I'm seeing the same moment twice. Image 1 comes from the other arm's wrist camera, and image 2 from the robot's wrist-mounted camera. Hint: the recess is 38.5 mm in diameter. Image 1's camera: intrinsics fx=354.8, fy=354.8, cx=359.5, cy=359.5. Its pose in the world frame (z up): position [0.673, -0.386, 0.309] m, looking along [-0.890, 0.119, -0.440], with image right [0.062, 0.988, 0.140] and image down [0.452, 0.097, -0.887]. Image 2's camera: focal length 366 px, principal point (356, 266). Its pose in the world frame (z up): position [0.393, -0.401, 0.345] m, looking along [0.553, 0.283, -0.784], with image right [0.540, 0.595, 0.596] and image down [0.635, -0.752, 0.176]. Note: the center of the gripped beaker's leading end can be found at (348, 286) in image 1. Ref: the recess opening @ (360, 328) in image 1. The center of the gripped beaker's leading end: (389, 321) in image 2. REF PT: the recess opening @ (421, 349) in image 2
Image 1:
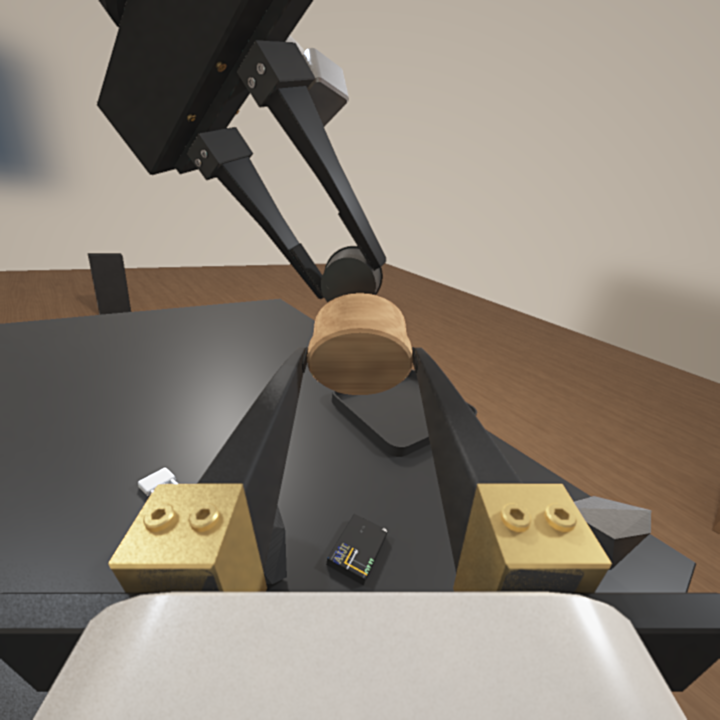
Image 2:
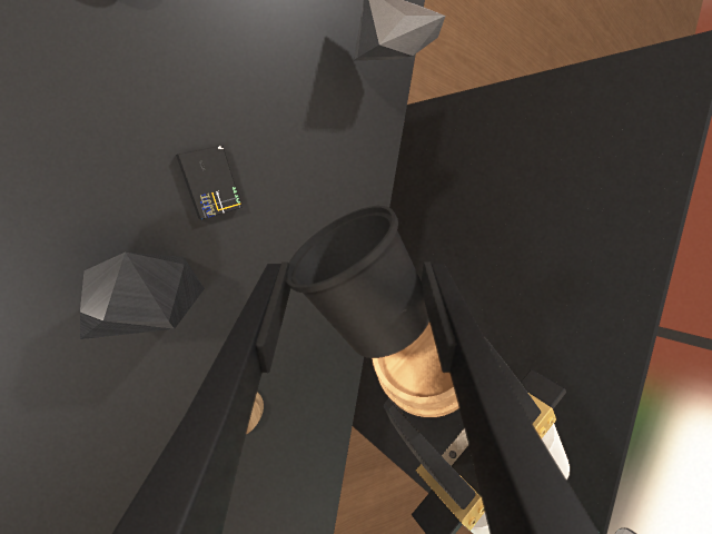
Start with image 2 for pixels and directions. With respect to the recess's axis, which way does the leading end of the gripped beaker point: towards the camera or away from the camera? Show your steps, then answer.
If it were straight, the gripped beaker would be seen about 25° from end-on
It's seen about 53° from end-on
Its rear end leans 53 - 25 = 28° away from the camera, so its leading end points towards the camera
=> towards

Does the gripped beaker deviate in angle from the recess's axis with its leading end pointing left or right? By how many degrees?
9° right

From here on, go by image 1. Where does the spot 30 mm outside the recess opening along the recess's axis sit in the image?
(360, 287)

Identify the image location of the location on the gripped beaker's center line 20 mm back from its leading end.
(351, 280)

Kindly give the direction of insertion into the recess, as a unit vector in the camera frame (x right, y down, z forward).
[0.00, 0.77, -0.63]

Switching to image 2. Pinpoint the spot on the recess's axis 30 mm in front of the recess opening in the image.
(413, 321)

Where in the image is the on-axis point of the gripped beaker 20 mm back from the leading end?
(361, 278)

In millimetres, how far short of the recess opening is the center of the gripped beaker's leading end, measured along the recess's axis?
36.1 mm

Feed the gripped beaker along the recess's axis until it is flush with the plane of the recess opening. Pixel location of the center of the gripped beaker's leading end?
(404, 354)

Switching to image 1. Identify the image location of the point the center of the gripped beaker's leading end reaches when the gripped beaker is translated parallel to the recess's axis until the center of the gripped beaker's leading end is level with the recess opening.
(346, 333)
